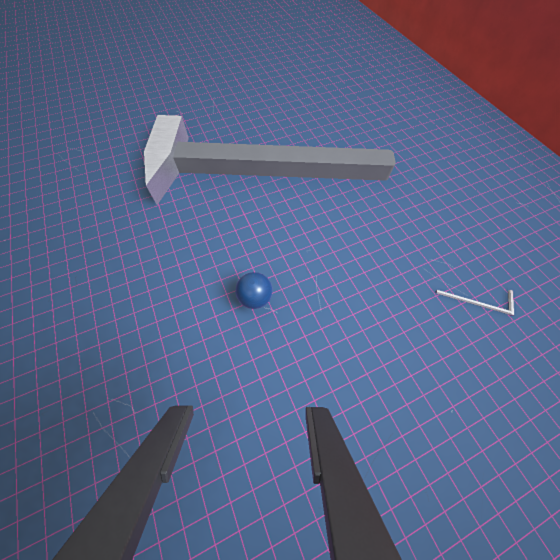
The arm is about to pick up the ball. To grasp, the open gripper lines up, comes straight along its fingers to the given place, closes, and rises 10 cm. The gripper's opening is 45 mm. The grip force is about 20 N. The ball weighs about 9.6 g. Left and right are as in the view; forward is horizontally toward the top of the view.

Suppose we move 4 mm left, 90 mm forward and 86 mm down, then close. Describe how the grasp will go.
It's held firmly, and lifts cleanly.

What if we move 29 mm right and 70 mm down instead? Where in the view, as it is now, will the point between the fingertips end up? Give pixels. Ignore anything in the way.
(304, 411)

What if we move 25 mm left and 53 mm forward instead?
(204, 289)
